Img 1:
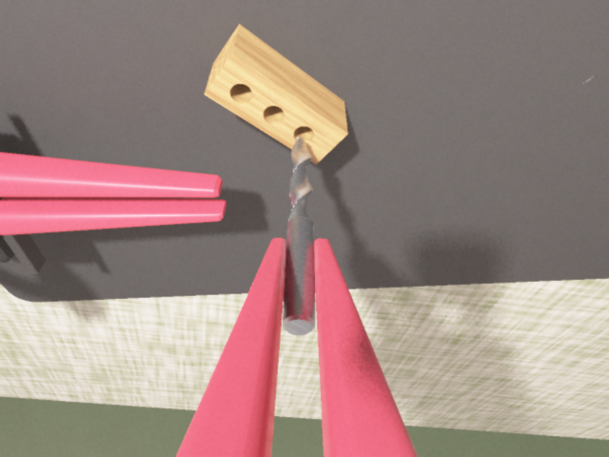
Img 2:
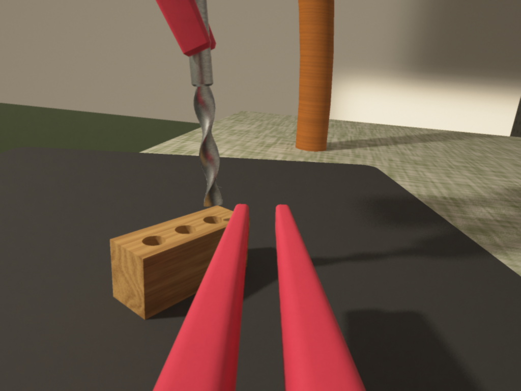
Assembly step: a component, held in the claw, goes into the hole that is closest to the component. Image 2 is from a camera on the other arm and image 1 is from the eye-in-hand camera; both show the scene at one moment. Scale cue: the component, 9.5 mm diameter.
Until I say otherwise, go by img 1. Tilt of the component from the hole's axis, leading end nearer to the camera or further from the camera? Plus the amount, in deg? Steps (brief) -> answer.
Leading end at (301, 145)
50 mm back along its center line: (300, 215)
If it were straight, that would be at (300, 226)
The difference has a component of 10.5 px nearer to the camera
At about 1.82 px/mm, that's 10.5 / 1.82 = 5.8 mm
Its rear end leans asin(5.8 / 50) = 7° that way, so its leading end points further from the camera
So: Further, 7°
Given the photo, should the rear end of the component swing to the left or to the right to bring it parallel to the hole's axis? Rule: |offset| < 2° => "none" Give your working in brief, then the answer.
Leading end at (301, 145)
50 mm back along its center line: (300, 215)
If it were straight, that would be at (300, 226)
The difference has a component of 0.3 px to the left
At about 2.66 px/mm, that's 0.3 / 2.66 = 0.1 mm
Its rear end leans asin(0.1 / 50) = 0° that way
So: none
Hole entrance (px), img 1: (303, 134)
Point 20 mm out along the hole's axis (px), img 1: (303, 162)
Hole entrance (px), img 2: (213, 219)
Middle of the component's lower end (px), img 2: (213, 204)
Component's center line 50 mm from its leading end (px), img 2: (203, 98)
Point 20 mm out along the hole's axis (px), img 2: (214, 180)
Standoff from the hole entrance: 8.3 mm
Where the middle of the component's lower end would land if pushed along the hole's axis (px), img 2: (213, 220)
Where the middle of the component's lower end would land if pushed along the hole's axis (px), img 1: (302, 134)
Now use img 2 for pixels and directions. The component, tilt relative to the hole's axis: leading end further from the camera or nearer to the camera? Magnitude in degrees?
Nearer, 1°
